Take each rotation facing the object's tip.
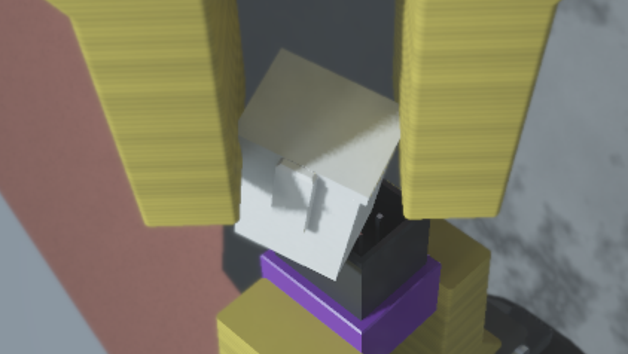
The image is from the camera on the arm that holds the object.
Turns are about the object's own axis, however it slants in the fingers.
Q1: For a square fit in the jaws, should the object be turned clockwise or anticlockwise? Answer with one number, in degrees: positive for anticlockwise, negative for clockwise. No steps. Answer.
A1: -27
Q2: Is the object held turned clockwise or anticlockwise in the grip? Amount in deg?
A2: 27 degrees anticlockwise
